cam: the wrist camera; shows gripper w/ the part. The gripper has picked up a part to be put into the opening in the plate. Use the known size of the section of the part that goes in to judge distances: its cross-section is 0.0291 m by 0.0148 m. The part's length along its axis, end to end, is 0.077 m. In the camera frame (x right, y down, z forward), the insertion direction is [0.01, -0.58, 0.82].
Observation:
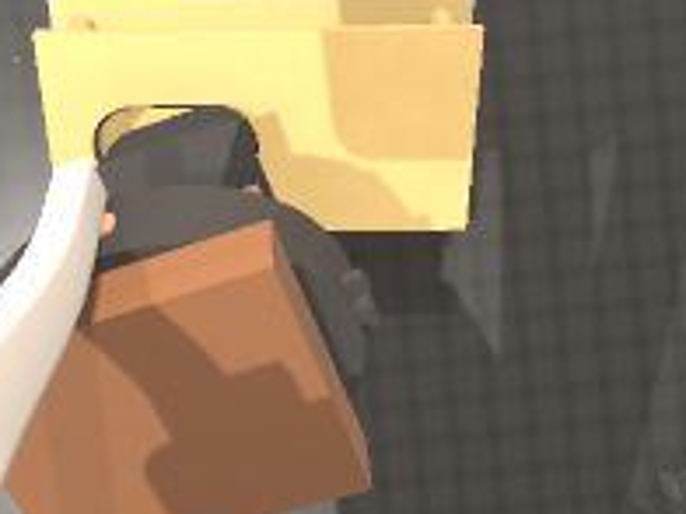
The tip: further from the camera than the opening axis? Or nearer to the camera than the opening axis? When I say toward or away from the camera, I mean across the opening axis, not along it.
nearer

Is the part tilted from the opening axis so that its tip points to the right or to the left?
left

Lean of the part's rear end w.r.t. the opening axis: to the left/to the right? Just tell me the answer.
right

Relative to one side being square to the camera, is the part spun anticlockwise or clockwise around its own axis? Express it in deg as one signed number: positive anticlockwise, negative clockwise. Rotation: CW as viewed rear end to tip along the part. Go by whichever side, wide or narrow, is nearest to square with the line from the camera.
27

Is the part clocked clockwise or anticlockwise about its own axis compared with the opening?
anticlockwise

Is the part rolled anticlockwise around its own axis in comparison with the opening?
yes

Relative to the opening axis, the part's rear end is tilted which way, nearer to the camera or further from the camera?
further
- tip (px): (180, 150)
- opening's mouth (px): (175, 147)
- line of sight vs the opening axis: 27°
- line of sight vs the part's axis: 29°
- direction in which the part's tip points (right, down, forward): [-0.03, -0.61, 0.79]
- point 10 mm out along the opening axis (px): (171, 172)
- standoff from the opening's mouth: 4 mm
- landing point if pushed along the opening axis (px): (182, 140)
